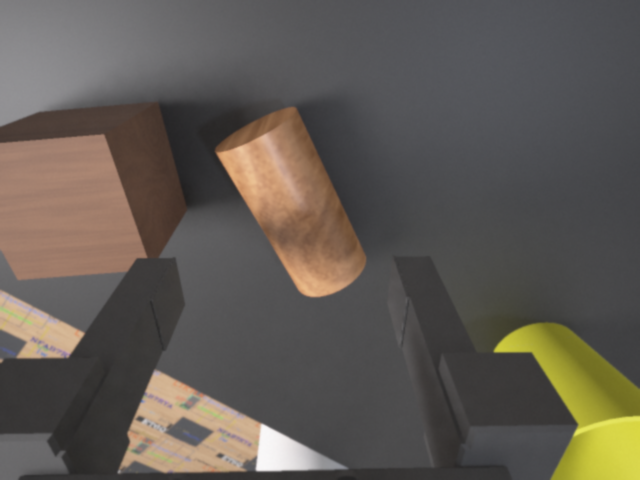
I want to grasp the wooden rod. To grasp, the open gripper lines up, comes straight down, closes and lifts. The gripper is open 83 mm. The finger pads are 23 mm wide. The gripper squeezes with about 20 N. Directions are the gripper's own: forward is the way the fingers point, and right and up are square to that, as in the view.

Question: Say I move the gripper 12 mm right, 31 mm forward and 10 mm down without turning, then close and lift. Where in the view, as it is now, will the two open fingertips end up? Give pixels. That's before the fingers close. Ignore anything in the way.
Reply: [228, 259] and [401, 258]

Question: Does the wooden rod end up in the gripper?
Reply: No
